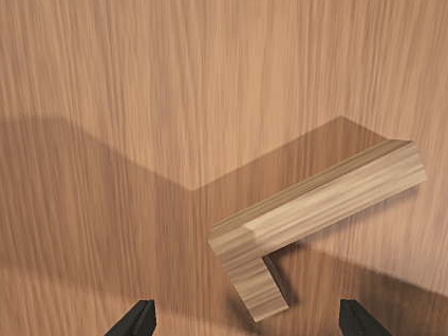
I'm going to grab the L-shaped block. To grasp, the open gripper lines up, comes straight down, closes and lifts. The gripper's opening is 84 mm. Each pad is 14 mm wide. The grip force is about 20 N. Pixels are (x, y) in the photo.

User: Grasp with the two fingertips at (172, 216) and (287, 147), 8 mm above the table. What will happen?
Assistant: The fingers miss it, and close on air.
